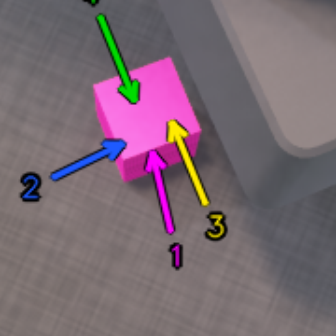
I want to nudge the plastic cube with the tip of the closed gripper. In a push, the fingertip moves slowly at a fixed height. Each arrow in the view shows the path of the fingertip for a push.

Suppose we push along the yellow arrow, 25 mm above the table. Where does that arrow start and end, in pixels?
From (205, 203) to (172, 123)

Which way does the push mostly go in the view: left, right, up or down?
up

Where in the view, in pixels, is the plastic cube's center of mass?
(146, 122)

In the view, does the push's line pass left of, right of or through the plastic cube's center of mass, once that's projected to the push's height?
Right of it

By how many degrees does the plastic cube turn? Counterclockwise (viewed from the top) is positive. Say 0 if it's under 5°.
18
